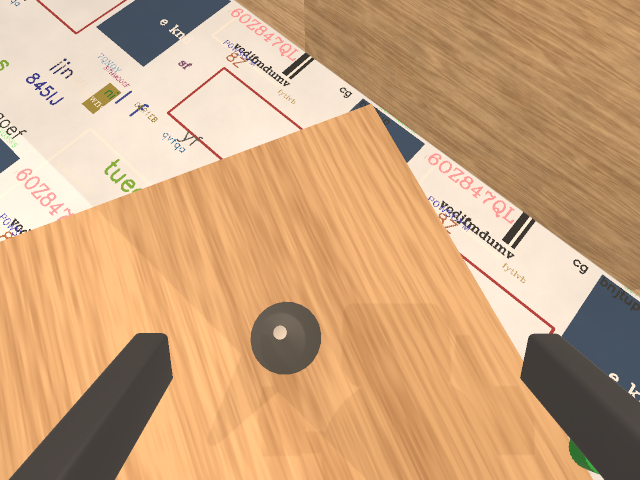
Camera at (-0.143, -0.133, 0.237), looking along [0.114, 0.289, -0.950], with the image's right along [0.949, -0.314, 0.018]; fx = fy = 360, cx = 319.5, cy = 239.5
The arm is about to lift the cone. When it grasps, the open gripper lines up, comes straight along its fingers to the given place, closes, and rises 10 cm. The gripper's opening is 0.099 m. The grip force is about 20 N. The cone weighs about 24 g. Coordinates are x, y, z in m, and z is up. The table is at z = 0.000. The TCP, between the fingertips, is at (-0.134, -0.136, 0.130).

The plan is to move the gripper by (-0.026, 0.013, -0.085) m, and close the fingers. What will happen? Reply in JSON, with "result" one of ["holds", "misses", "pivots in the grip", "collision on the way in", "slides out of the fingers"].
{"result": "misses"}
